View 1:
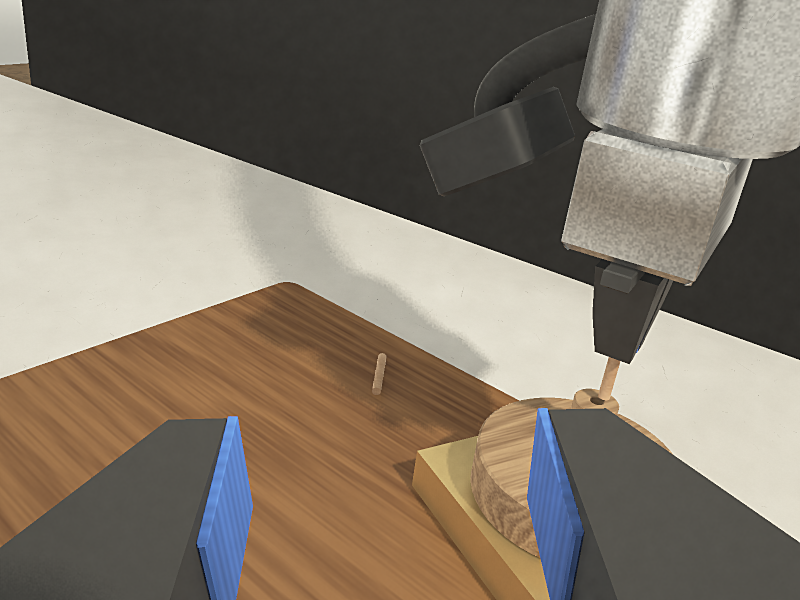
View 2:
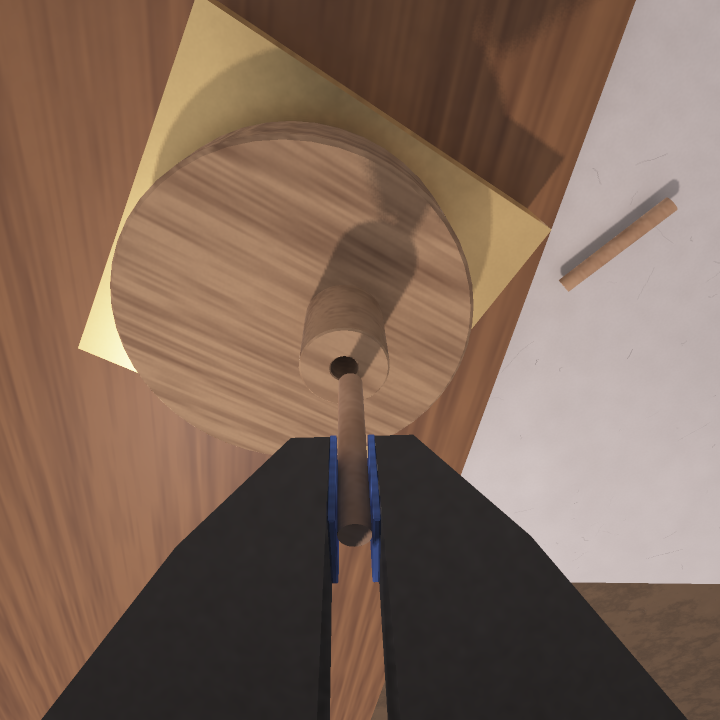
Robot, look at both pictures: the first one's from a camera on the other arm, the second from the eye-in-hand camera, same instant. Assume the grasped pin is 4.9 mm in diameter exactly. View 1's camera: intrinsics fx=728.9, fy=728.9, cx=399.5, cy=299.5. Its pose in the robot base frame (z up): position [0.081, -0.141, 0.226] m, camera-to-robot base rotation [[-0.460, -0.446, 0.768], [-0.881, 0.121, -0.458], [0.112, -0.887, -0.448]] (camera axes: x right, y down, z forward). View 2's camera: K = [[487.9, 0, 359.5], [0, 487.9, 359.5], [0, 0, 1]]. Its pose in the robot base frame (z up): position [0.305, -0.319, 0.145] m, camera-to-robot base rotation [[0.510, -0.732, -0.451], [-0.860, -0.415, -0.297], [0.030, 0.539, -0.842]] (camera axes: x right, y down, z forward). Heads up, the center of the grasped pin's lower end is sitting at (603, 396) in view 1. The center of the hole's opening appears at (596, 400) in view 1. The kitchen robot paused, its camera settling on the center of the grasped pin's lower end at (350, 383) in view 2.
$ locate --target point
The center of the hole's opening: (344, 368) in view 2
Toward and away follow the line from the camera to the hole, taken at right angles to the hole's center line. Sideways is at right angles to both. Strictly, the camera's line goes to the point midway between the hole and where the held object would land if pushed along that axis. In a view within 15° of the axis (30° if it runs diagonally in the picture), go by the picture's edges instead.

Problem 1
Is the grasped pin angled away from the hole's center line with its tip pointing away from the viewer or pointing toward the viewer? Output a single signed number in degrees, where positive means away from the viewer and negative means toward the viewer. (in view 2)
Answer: 0
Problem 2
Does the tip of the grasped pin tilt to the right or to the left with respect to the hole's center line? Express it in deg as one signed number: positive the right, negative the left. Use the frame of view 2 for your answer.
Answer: 0
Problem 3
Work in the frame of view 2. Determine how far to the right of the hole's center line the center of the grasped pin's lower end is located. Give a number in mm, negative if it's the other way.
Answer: +1
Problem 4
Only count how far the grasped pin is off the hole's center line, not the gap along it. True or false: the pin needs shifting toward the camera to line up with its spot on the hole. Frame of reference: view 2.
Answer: True
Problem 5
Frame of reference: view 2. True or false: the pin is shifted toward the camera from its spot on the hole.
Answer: False
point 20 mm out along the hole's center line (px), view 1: (608, 359)
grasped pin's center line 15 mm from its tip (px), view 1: (612, 366)
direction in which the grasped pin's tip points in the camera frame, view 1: [-0.11, 0.89, 0.45]
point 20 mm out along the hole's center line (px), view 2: (344, 433)
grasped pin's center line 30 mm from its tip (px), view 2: (353, 498)
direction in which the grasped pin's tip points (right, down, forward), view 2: [-0.03, -0.54, 0.84]
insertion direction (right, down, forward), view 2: [-0.03, -0.54, 0.84]
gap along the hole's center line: 2 mm
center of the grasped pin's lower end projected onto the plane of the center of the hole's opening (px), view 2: (350, 377)
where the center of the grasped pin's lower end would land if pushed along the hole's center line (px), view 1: (602, 401)
